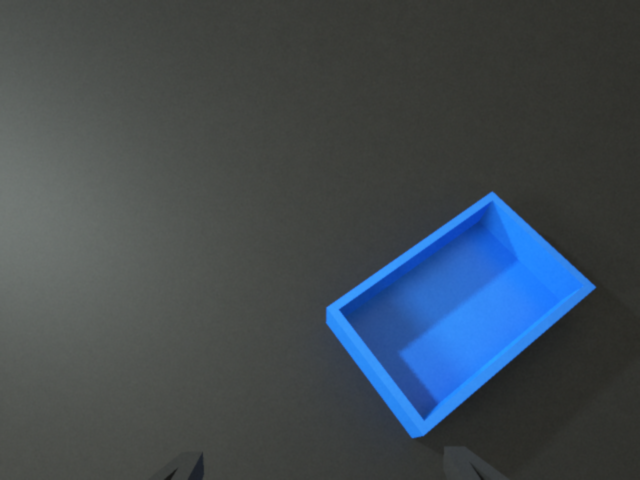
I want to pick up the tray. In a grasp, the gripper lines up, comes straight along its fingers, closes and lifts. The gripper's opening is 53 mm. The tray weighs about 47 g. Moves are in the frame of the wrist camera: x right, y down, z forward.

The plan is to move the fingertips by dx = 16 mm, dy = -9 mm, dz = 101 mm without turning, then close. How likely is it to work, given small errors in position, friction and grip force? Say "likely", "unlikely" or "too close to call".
too close to call

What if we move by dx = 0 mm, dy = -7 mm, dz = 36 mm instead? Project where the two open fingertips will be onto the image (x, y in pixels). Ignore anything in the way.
[235, 377] and [409, 374]
